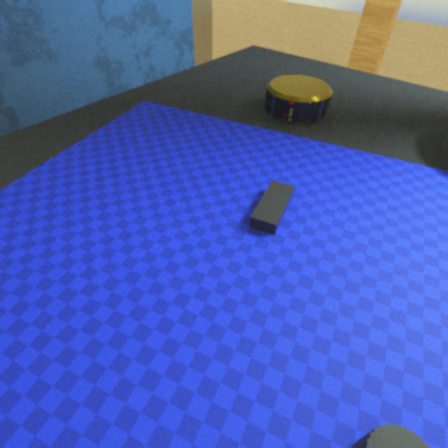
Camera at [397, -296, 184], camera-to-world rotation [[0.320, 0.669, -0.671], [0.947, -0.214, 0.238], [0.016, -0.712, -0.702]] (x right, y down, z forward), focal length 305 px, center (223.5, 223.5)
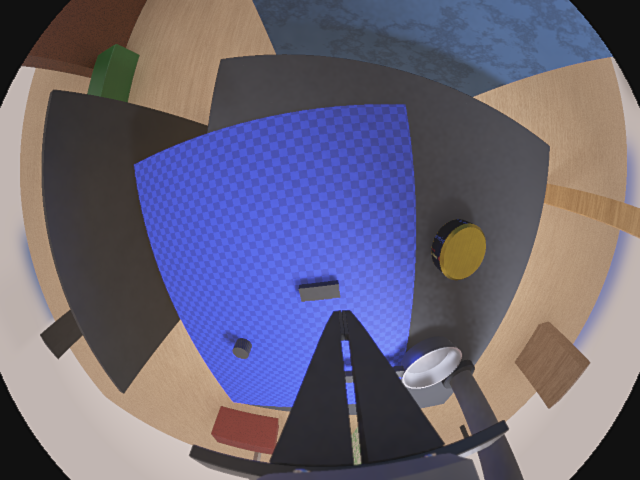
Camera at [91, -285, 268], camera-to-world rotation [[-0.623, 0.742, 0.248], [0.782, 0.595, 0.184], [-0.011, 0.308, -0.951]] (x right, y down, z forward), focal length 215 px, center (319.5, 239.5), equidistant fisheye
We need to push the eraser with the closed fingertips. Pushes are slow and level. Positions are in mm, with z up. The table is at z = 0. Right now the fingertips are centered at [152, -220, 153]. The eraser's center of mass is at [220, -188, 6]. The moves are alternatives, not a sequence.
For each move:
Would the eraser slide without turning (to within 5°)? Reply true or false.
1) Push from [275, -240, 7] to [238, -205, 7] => true
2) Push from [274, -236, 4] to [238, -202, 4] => true
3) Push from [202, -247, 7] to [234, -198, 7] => false
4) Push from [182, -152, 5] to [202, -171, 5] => true
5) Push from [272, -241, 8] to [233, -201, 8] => true
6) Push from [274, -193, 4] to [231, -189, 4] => false
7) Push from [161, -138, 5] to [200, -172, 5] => true
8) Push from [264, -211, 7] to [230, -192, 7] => true
